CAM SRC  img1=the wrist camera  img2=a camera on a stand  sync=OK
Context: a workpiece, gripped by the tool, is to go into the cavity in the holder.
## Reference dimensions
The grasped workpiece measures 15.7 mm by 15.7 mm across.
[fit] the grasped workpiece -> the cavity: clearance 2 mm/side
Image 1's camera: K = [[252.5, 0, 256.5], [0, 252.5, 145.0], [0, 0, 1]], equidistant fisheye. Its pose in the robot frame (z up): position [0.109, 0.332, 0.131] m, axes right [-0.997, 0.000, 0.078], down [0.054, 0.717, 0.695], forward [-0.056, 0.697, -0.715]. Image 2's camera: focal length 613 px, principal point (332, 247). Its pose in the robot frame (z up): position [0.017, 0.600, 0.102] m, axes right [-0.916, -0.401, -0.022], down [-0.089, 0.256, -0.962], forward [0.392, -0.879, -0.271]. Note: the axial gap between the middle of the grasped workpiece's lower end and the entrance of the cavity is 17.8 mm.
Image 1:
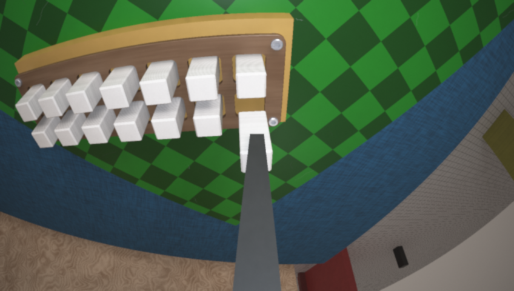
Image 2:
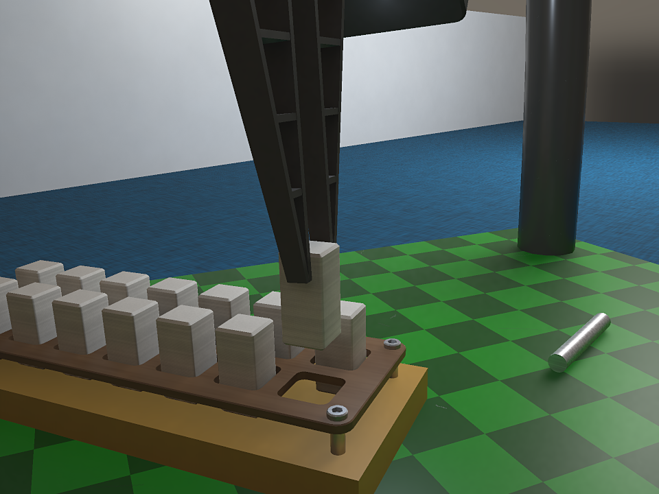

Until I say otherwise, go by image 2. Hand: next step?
It's lined up and straight, so guide it straight in.
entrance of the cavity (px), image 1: (249, 105)
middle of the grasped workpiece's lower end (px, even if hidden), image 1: (252, 121)
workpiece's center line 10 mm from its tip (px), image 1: (253, 132)
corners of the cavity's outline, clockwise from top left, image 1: (234, 93), (265, 91), (264, 116), (235, 117)
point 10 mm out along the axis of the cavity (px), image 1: (250, 114)
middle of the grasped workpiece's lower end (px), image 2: (312, 339)
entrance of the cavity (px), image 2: (312, 387)
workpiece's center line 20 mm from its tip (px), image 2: (310, 284)
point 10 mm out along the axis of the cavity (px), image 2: (311, 361)
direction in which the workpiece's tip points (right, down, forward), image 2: [0.02, 0.96, 0.27]
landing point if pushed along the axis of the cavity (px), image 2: (313, 386)
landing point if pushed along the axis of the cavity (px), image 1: (250, 104)
